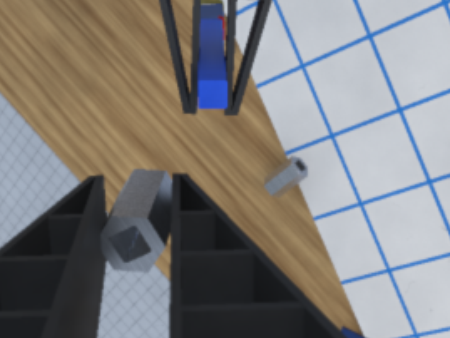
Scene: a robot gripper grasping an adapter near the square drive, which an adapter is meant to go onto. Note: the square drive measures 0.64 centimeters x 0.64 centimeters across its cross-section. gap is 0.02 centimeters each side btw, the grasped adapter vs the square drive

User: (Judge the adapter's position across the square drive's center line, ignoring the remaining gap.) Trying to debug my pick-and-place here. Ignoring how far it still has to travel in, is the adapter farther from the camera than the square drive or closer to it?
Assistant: Farther

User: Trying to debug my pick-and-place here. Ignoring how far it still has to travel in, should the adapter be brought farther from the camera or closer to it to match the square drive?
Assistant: Closer

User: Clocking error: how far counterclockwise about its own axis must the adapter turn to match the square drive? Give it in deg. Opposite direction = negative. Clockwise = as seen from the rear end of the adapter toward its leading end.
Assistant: -28.2

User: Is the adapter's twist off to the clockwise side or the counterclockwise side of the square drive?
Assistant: counterclockwise

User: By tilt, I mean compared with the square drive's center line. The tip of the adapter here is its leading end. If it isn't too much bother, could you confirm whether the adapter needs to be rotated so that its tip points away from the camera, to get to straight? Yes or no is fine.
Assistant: Yes

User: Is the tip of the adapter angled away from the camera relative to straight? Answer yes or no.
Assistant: no

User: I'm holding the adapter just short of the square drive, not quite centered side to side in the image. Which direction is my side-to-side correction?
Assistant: Rightward.

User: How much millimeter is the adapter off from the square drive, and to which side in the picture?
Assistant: 11.9 mm to the left

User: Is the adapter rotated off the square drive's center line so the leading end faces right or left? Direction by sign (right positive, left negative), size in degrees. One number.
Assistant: 6.5

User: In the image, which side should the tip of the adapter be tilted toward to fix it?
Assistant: Left
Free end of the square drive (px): x=212, y=94
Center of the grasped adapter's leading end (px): x=150, y=194
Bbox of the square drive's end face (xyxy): [197, 80, 227, 108]
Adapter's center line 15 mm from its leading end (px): x=138, y=224
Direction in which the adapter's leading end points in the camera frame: [0.12, -0.46, 0.88]
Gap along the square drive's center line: 2.3 mm
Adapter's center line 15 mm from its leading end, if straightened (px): x=146, y=222
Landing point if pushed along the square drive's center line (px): x=151, y=190
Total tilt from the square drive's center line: 7.2°
